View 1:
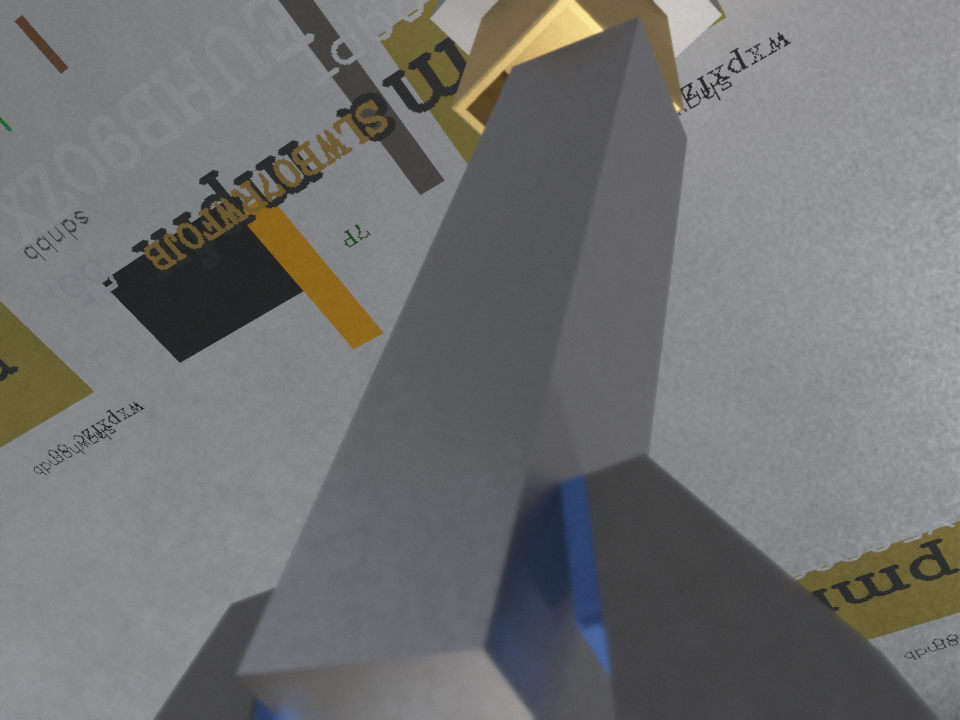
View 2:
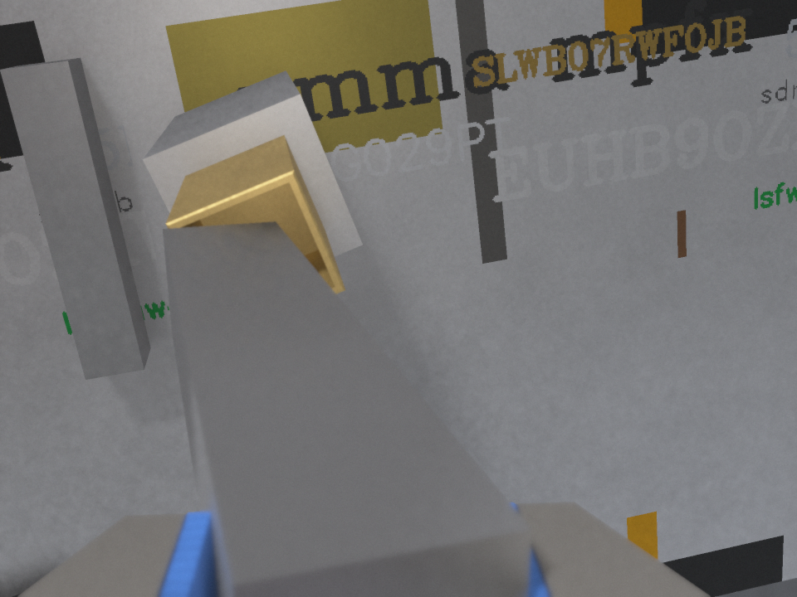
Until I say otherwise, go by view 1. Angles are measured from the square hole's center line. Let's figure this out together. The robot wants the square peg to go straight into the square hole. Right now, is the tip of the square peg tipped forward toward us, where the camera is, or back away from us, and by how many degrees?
Forward toward us, 5 degrees.

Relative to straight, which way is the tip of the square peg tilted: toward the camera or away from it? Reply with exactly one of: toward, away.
toward

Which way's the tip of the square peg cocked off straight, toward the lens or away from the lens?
Toward

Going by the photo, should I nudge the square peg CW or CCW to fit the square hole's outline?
Nudge it 21° CCW.

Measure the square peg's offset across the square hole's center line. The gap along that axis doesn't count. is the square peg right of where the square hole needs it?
yes

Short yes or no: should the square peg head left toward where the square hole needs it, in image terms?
Yes

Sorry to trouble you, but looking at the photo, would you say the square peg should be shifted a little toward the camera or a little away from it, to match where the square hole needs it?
away

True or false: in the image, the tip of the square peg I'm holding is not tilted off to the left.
True

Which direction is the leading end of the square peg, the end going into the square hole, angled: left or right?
right

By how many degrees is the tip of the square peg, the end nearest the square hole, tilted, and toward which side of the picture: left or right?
7° to the right
